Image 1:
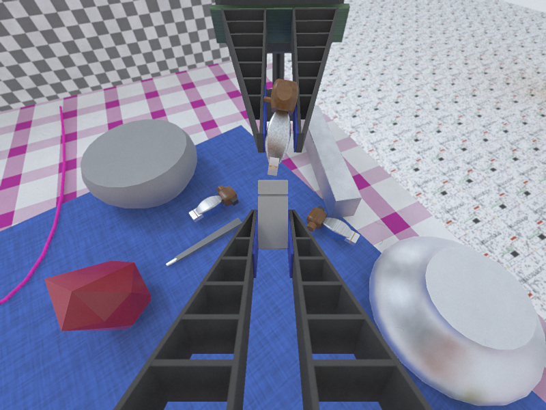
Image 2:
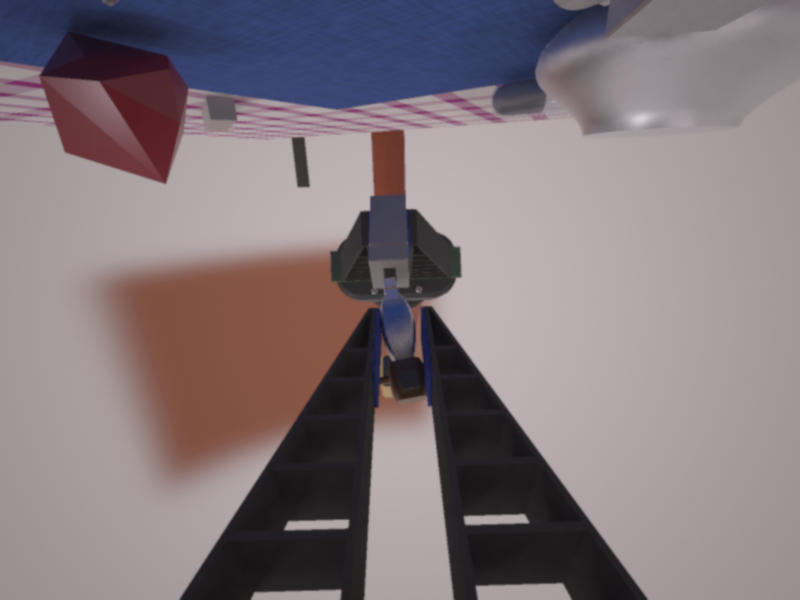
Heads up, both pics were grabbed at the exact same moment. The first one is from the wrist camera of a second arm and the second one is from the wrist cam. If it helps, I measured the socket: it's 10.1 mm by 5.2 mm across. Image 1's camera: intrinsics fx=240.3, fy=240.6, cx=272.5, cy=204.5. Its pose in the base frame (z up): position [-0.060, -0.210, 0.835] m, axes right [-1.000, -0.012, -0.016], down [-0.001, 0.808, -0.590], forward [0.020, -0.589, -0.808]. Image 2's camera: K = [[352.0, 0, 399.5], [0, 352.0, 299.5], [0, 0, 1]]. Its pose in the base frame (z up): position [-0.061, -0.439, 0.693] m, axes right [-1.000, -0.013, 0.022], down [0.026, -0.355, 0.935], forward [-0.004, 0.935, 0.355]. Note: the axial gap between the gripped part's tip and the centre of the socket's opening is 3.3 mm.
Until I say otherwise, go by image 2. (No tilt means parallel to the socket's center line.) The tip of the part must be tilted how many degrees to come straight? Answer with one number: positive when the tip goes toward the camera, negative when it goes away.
-6°
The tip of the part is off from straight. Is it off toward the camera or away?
toward
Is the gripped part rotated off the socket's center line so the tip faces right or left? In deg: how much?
Left, 9°
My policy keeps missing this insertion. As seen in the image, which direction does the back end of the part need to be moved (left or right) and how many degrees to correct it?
Left, 9 degrees
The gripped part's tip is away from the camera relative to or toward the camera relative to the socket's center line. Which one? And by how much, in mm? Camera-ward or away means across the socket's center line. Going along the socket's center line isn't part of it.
Away, 1.2 mm
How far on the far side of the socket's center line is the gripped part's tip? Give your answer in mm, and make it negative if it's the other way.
1.2
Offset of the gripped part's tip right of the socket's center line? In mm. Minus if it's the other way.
-0.4
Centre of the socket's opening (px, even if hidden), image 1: (273,181)
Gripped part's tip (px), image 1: (272,174)
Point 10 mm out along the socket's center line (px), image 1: (273,162)
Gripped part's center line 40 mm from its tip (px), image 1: (284,99)
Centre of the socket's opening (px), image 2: (389,275)
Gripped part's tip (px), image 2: (389,283)
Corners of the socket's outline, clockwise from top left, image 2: (382,268), (395,267), (396,281), (384,282)
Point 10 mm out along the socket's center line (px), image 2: (390,295)
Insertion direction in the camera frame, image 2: [-0.02, -0.86, 0.51]
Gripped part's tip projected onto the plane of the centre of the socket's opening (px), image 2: (389,276)
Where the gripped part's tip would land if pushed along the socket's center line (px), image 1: (272,180)
